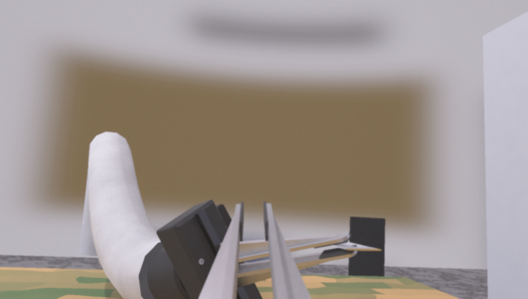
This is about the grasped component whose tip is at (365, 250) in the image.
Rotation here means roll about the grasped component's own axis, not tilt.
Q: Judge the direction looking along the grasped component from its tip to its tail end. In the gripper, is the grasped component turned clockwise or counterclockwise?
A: Clockwise
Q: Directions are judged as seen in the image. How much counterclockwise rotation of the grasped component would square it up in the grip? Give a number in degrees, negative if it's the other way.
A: 32
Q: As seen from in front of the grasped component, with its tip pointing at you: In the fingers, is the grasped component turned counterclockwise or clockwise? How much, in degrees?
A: Clockwise, 32°
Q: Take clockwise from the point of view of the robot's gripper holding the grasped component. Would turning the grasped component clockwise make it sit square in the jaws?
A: Yes
